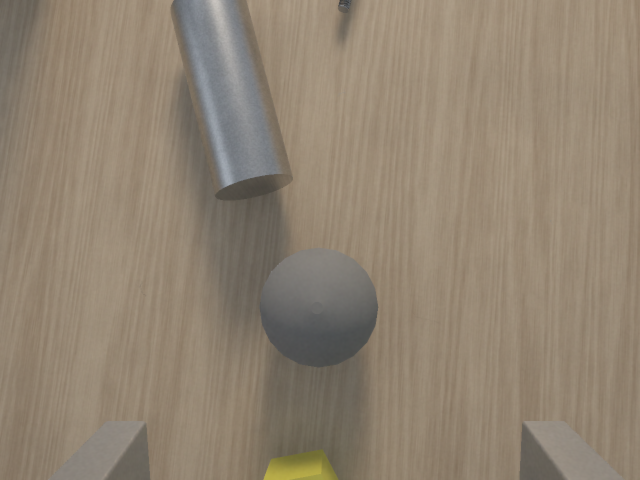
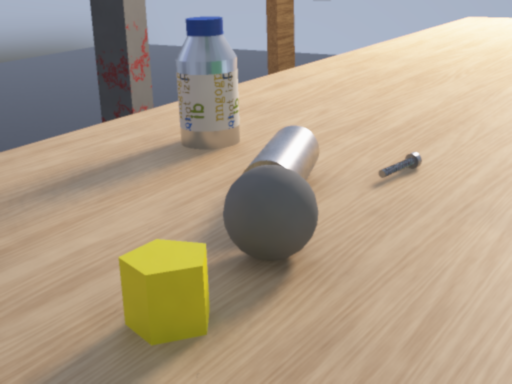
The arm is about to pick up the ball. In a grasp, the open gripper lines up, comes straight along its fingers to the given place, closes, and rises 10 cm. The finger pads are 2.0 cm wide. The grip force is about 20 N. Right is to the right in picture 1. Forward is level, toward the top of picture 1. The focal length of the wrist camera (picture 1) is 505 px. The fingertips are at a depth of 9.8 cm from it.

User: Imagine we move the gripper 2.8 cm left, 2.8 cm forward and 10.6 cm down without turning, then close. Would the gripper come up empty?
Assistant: Yes.

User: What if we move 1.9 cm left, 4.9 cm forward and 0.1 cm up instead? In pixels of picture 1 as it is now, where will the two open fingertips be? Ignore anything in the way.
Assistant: [65, 223] and [417, 219]

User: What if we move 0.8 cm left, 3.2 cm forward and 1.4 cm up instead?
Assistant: [82, 307] and [497, 304]
